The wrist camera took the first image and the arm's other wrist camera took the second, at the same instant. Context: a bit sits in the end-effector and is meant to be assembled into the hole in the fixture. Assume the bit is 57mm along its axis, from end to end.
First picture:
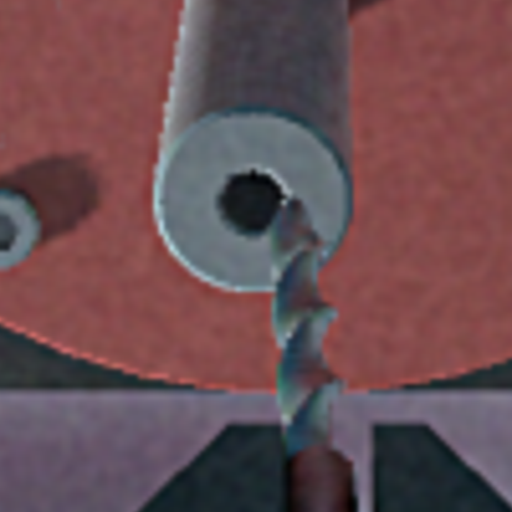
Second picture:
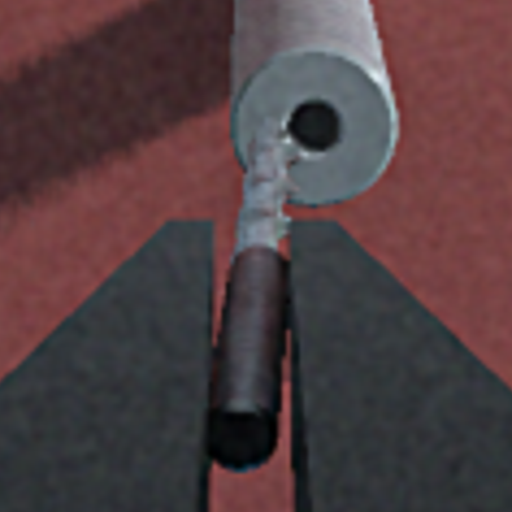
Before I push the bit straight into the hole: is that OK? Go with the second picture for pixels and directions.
Not yet. Tilt the bit's back end 2.3° right, pivoting on its leading end. Shift the bit 2.6 mm right. Then slide it straight in.
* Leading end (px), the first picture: (297, 223)
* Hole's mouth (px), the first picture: (253, 202)
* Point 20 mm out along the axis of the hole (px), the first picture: (243, 339)
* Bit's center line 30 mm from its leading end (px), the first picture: (316, 464)
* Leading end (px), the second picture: (276, 141)
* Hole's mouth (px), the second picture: (313, 128)
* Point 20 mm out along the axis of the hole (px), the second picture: (322, 209)
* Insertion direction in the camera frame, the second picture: [0.00, -0.25, 0.97]
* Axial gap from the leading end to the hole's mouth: 3.4 mm
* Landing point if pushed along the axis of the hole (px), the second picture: (276, 128)
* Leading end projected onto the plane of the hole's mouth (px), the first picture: (298, 202)
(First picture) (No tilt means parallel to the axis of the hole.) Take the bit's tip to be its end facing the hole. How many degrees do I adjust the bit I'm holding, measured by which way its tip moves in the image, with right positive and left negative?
2.4°
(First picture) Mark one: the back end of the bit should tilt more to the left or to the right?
left
